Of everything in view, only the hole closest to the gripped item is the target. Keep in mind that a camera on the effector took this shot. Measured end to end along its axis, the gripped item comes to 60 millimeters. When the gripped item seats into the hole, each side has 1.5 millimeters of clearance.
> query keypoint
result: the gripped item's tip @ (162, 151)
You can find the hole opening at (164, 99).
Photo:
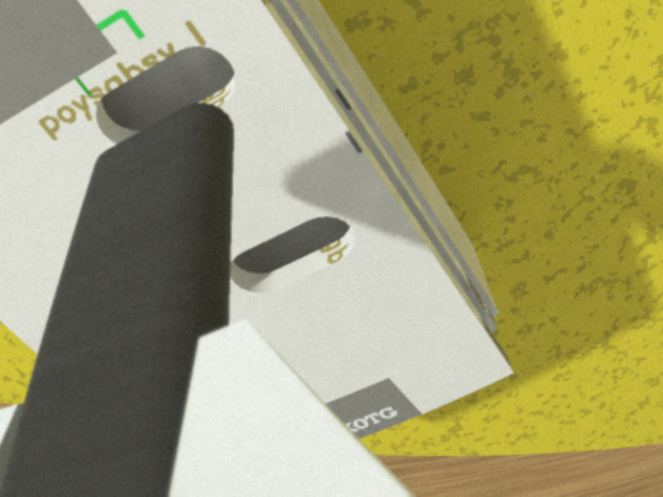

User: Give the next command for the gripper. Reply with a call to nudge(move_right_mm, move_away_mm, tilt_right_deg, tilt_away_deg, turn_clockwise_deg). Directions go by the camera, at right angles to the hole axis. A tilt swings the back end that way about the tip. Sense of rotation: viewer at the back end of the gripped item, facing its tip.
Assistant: nudge(-1.2, 1.8, 0, 0, 0)
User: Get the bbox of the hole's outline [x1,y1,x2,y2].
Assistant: [95, 46, 235, 147]
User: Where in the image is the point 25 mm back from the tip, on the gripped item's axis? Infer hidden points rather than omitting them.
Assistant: (139, 282)
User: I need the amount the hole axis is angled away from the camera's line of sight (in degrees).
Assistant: 30
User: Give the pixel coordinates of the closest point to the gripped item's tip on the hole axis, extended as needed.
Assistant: (151, 160)
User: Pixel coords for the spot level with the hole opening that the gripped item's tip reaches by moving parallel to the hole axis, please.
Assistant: (173, 91)
